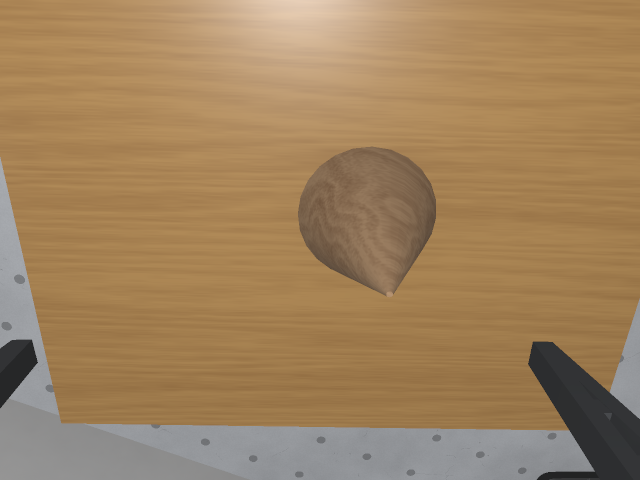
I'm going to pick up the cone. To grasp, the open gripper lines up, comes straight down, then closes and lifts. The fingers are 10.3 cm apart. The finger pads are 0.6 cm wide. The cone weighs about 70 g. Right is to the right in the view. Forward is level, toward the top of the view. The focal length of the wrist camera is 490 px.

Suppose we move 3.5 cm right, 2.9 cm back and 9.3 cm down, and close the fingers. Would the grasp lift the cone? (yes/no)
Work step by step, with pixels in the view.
Open fingertips: (257, 272) and (510, 273)
Their height above the table: 6.1 cm
Way in: clear.
The fingers overlap it by 2.2 cm from their tips.
Width at the pads: 2.0 cm
Once gripped, the pads press on it about 25° from head-on.
Weight: about 70 g
Center of mass: (371, 231), 0.2 cm horizontally from the middle of where it's gripped
The pads can hold that.
Answer: yes

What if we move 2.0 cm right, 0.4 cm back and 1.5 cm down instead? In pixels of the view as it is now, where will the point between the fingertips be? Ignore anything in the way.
(371, 328)

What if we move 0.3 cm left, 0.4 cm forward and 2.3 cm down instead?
(276, 281)
